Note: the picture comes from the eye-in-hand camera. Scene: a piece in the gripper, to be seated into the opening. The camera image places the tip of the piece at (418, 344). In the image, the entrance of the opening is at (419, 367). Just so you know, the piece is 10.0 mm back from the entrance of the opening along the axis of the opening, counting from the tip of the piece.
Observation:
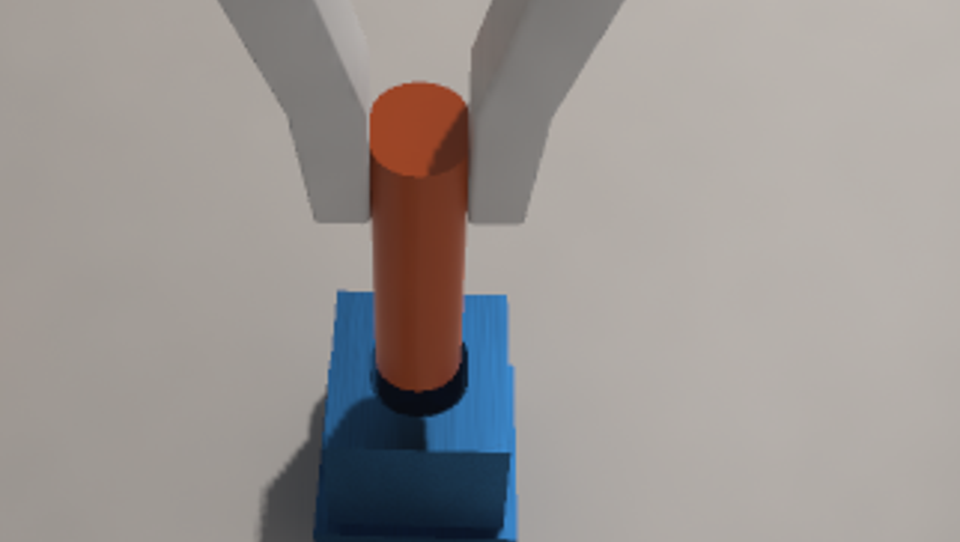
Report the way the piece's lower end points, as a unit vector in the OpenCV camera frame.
[0.01, 0.71, 0.70]
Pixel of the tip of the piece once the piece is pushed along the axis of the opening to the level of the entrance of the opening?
(417, 391)
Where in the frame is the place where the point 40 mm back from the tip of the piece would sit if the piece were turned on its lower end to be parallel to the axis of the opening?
(421, 114)
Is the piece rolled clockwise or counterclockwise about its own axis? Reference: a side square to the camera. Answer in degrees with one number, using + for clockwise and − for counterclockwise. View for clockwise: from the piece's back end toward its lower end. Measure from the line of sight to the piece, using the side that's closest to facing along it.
0
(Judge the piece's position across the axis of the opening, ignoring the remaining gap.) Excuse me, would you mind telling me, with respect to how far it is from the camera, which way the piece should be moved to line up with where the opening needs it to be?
Farther from the camera
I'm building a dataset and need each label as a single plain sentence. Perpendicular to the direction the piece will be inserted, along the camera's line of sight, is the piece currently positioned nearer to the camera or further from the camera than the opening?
It is positioned nearer to the camera.
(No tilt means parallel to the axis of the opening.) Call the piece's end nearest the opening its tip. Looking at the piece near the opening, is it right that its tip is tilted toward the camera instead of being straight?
No
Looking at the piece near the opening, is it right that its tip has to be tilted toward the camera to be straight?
Yes
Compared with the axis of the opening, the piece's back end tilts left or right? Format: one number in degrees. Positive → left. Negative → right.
0
